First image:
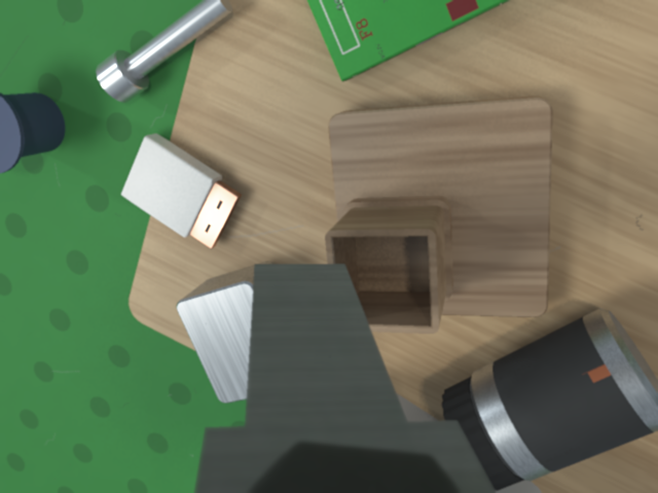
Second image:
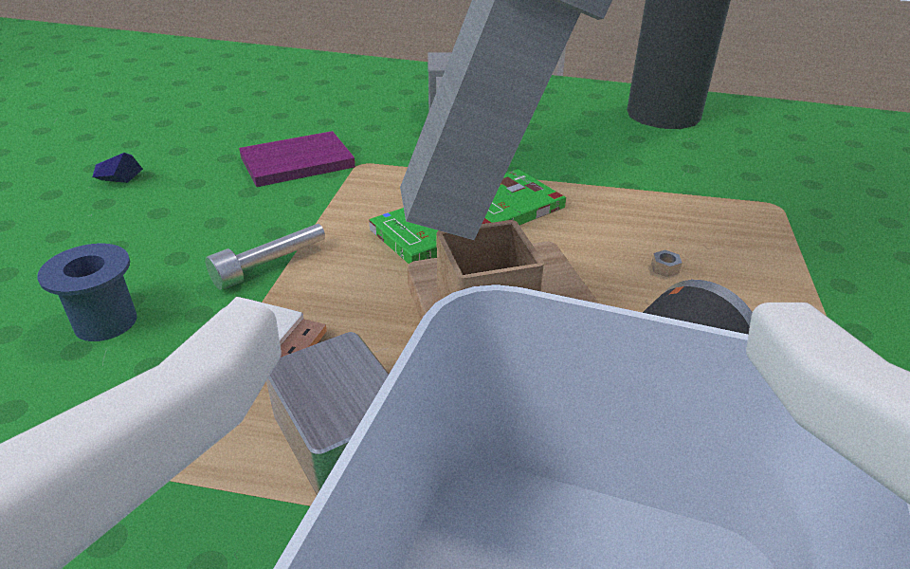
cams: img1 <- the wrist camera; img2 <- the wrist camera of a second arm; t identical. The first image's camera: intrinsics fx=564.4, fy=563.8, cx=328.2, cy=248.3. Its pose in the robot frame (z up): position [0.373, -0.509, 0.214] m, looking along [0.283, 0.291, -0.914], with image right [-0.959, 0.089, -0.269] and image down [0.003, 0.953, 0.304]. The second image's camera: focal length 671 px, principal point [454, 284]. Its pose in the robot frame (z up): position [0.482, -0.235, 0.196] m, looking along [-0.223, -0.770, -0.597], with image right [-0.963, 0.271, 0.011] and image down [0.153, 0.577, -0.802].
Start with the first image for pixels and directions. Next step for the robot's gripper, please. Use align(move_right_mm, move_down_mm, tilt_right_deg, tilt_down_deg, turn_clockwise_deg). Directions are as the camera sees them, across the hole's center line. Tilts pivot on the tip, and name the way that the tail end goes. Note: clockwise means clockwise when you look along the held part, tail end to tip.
align(21.4, -2.4, -22, 0, -8)
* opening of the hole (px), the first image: [381, 282]
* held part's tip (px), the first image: [298, 305]
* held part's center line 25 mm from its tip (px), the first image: [304, 344]
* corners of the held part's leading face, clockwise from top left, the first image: [254, 263], [344, 264], [340, 344], [254, 345]
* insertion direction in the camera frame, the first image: [0.27, -0.30, 0.91]
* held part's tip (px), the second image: [436, 212]
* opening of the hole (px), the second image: [488, 247]
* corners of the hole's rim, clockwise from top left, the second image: [442, 232], [511, 223], [537, 262], [463, 274]
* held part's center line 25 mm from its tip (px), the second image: [461, 153]
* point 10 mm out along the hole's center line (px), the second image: [489, 225]
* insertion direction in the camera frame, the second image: [-0.01, 0.80, 0.60]
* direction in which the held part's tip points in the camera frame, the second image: [-0.37, 0.79, 0.49]
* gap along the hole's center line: 19.1 mm
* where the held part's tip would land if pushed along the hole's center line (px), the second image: [436, 255]
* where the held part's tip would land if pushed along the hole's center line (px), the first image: [317, 282]
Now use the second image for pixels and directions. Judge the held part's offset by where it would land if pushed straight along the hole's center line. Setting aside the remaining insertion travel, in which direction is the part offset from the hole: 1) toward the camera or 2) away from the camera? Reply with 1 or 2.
1
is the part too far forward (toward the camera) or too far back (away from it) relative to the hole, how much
too far forward, 6.6 mm
